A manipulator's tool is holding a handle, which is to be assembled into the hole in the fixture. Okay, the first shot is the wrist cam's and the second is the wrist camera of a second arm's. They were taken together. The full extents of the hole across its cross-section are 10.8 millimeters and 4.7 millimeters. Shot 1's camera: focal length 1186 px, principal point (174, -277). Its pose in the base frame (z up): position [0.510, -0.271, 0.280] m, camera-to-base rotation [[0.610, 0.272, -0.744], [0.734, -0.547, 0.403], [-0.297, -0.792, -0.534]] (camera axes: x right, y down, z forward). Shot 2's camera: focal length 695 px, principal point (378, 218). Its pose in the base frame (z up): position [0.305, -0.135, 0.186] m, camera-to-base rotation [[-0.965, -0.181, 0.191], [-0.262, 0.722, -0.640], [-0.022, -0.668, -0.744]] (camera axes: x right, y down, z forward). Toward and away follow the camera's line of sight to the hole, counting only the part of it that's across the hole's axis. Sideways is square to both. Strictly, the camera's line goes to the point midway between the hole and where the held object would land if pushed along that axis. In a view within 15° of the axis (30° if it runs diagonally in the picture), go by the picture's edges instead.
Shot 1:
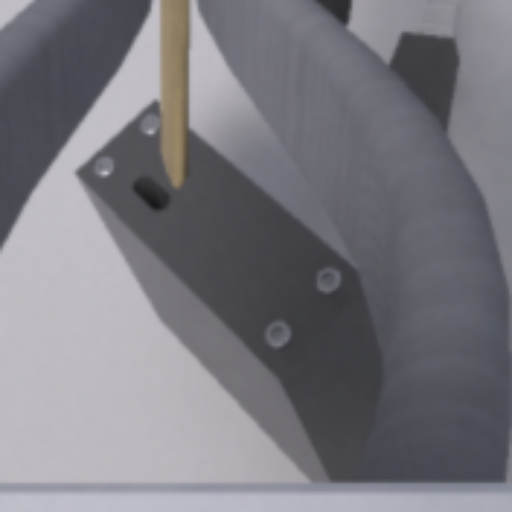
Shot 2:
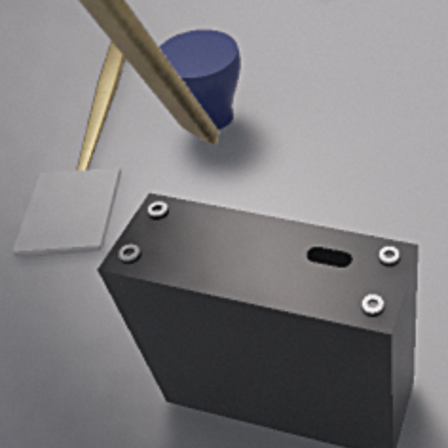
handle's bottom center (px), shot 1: (174, 177)
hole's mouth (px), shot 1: (151, 192)
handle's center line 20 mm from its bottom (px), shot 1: (174, 89)
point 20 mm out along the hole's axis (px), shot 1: (121, 137)
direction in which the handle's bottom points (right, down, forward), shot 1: [0.00, 0.94, 0.35]
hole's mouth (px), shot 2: (329, 256)
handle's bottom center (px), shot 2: (206, 137)
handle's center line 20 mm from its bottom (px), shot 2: (166, 84)
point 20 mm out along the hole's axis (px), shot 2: (322, 195)
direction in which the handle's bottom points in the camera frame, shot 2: [0.12, 0.35, 0.93]
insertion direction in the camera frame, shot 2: [0.02, 0.67, 0.74]
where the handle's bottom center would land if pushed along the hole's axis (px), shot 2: (232, 233)
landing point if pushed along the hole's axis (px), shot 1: (218, 264)
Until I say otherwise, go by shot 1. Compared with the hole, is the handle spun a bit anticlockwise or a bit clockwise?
clockwise
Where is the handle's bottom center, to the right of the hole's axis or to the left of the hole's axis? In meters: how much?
0.0055 m right
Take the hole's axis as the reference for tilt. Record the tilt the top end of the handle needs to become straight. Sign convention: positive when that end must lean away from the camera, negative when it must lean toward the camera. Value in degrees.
-6°
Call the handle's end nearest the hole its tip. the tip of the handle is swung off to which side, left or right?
left
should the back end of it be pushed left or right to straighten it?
left
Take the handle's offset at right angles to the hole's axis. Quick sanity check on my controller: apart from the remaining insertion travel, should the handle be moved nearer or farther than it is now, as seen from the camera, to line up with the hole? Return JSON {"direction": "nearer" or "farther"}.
{"direction": "farther"}
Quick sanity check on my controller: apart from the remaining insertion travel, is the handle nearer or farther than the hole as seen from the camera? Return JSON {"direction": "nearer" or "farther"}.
{"direction": "nearer"}
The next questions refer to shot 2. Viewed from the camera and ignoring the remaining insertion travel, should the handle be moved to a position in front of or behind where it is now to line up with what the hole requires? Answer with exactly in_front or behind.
in_front
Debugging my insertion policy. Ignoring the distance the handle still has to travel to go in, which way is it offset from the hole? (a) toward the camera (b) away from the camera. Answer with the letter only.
b
